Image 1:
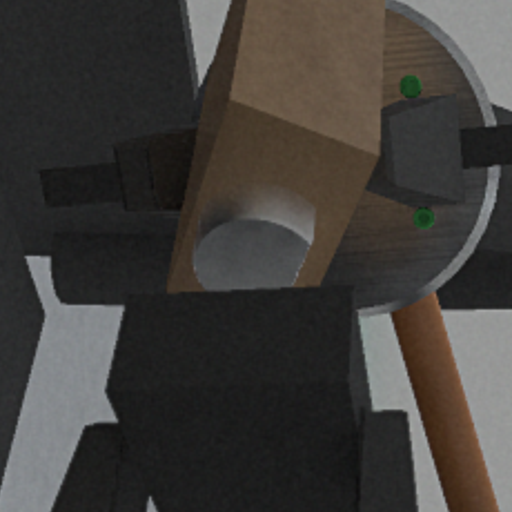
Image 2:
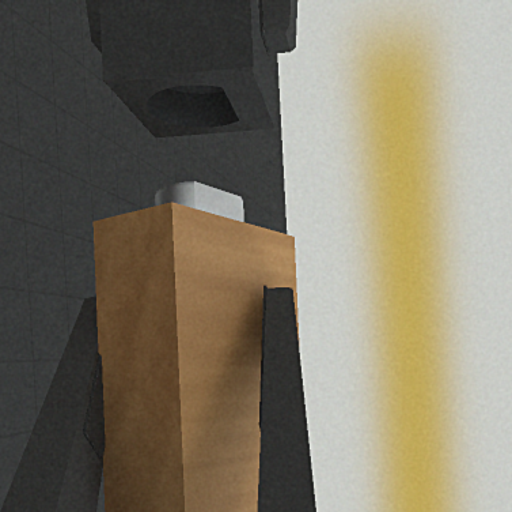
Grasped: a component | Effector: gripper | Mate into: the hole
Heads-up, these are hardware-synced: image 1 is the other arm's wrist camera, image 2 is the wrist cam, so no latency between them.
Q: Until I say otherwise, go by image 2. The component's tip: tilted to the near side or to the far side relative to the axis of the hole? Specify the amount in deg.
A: 0.0 deg
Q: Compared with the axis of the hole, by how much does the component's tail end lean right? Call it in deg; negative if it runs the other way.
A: 0.0
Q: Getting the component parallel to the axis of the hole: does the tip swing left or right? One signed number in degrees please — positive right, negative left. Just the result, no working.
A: 0.0
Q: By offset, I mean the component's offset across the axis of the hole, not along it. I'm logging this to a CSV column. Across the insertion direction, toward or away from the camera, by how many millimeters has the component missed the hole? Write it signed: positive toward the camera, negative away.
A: -3.4
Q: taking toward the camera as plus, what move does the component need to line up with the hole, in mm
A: +3.4 mm
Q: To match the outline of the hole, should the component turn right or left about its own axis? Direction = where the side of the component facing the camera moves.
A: right
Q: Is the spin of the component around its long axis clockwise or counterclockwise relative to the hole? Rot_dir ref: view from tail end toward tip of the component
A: counterclockwise
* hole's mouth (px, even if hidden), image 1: (264, 371)
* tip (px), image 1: (259, 270)
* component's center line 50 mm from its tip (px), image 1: (286, 64)
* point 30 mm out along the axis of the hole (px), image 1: (282, 222)
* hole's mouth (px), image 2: (199, 107)
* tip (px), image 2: (200, 194)
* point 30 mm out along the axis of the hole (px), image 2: (206, 261)
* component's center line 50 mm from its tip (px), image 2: (210, 445)
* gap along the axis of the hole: 15.9 mm
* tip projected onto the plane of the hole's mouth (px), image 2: (196, 114)
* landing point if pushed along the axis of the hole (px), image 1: (248, 354)
